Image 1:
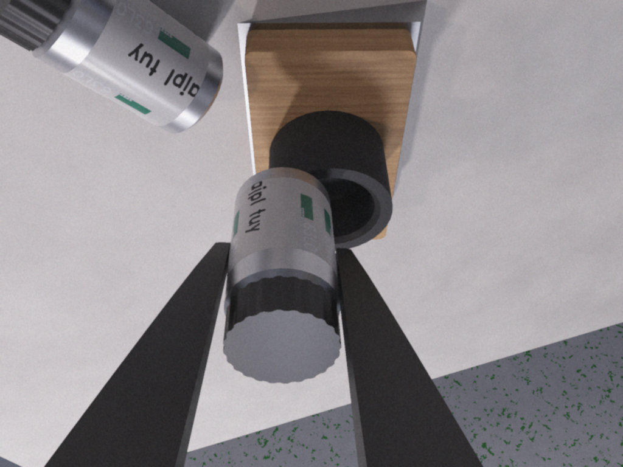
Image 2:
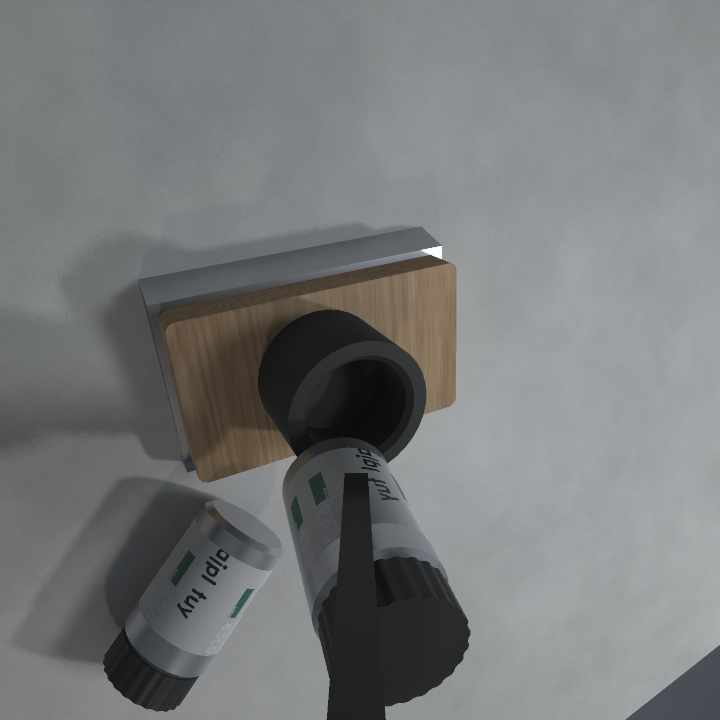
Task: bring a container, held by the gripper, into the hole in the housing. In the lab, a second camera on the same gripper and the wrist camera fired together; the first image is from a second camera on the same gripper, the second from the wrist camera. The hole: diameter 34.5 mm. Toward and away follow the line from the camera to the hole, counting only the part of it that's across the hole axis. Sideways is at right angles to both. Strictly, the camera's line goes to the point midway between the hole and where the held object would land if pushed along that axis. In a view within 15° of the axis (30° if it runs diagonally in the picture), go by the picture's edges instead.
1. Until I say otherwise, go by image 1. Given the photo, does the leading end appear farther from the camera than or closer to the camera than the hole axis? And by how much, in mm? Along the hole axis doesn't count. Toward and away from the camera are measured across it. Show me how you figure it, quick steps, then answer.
Image 1: leading end at (282, 203), hole at (329, 213)
Image 2: leading end at (335, 481), hole at (360, 412)
Let g be the gap along the axis, d the offset away from image 1's camera, and s the offset to the right in image 1
s ≈ -17.2 mm
In image 1 it looks -4.6 mm out along the axis: 0.75 g + 0.65 d + 0.03 s = -4.6
In image 2 it looks -20.3 mm across the axis (right is positive): 0.85 d + 0.53 s = -20.3
Solving: g = 6.0 mm, d = -13.2 mm
=> Closer, 13.2 mm

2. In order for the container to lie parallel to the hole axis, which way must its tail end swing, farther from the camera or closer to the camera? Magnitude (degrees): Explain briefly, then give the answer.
Leading end at (282, 203)
50 mm back along its center line: (282, 309)
If it were straight, that would be at (281, 327)
The difference has a component of 15.5 px closer to the camera
At about 1.75 px/mm, that's 15.5 / 1.75 = 8.9 mm
Its tail end leans asin(8.9 / 50) = 10° that way, so its leading end points farther from the camera
=> Farther, 10°

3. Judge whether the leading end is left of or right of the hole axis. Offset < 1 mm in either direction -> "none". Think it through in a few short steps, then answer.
Leading end at (282, 203), hole at (329, 213)
Gap along the axis ≈ 6.1 mm
Pushed straight in, it lands at (283, 190)
Its miss has a component of 46.2 px left
Scale that way ≈ 2.69 px/mm
Offset = 46.2 / 2.69 = 17.2 mm
=> Left

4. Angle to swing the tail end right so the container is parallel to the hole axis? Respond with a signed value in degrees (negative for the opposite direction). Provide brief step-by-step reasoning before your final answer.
Leading end at (282, 203)
50 mm back along its center line: (282, 309)
If it were straight, that would be at (281, 327)
The difference has a component of 2.5 px right
At about 3.41 px/mm, that's 2.5 / 3.41 = 0.7 mm
Its tail end leans asin(0.7 / 50) = 1° that way, so its leading end points left
=> -1
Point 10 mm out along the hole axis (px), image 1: (331, 234)
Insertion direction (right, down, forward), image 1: [-0.02, -0.78, 0.63]
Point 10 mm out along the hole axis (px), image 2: (374, 427)
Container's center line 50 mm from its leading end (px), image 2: (382, 603)
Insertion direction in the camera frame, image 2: [-0.42, -0.37, 0.83]
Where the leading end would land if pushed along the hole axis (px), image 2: (327, 470)

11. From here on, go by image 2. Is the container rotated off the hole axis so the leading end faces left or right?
Right

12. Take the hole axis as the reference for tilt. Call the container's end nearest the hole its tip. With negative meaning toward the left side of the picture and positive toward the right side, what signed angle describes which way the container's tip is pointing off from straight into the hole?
+9°
